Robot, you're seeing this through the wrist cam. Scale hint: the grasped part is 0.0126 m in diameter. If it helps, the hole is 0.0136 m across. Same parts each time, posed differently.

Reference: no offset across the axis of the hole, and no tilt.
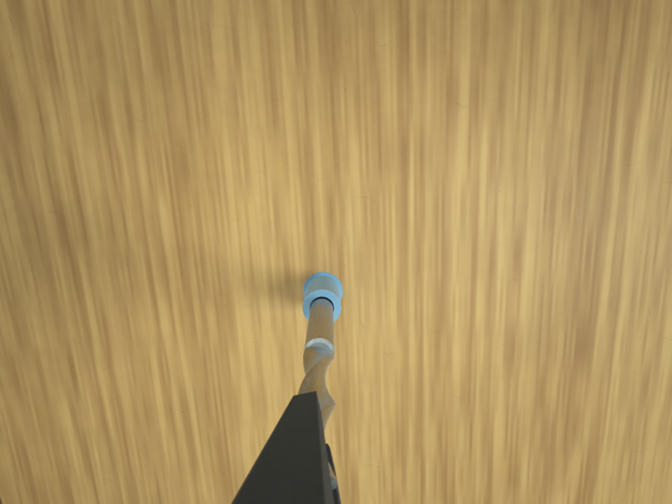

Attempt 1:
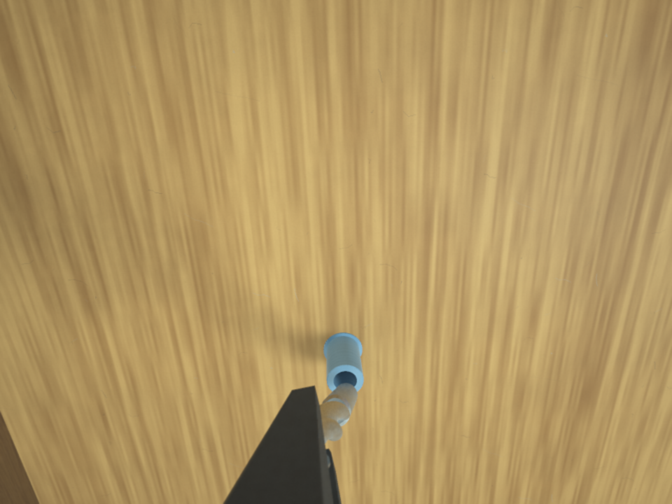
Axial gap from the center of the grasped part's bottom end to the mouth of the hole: 11.1 mm

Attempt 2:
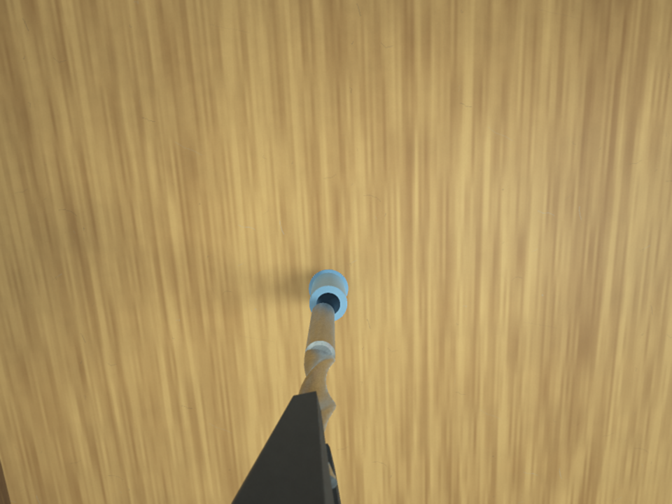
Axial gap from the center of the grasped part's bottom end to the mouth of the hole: 4.3 mm

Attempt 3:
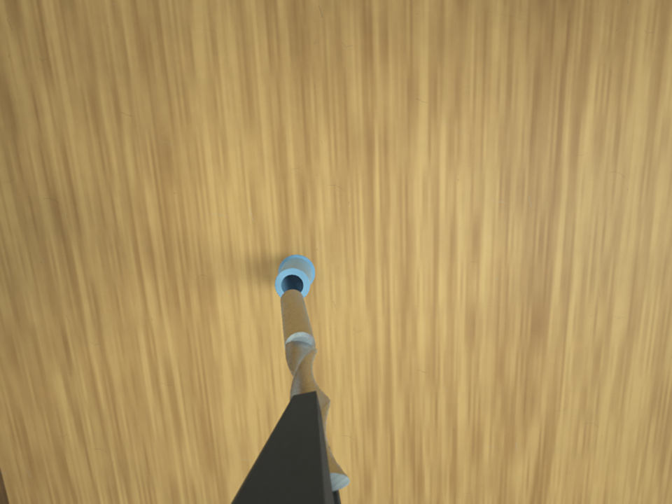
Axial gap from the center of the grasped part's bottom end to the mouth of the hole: 24.5 mm

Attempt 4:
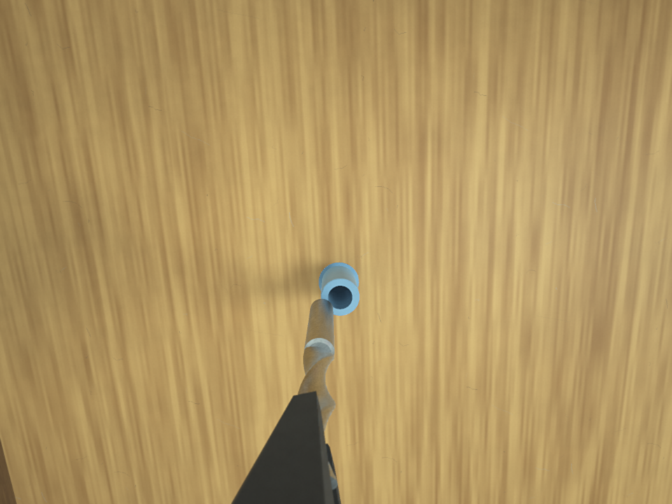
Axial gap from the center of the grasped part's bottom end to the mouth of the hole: 0.7 mm

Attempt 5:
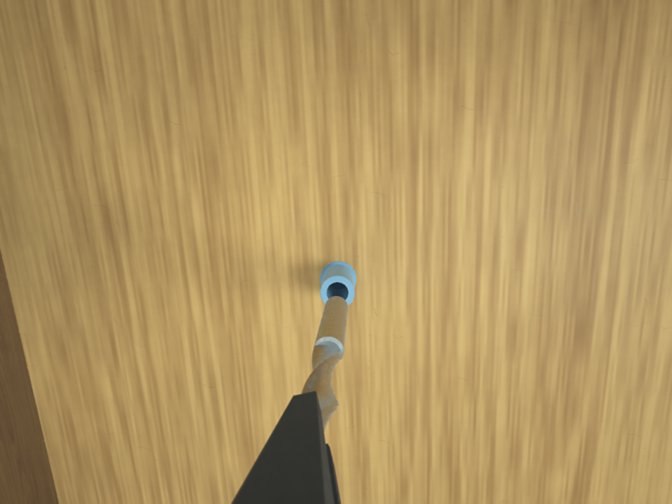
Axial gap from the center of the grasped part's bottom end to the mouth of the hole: 24.1 mm

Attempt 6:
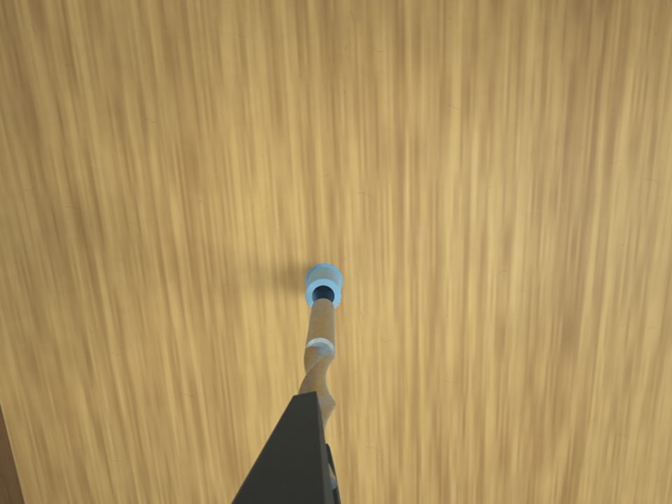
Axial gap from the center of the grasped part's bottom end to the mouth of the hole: 16.4 mm

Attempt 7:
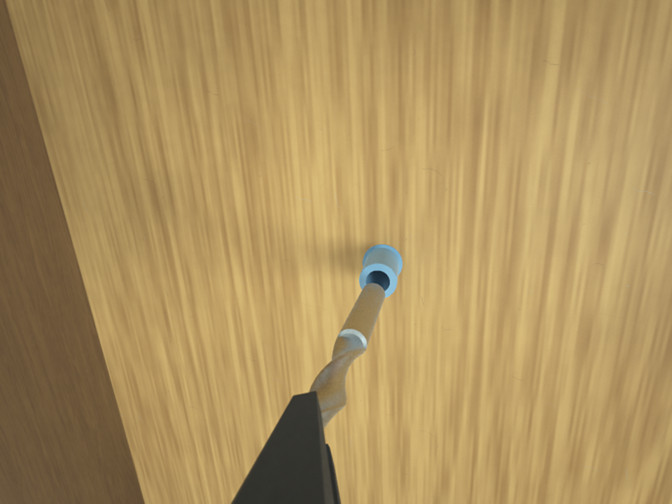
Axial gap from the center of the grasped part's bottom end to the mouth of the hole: 11.6 mm
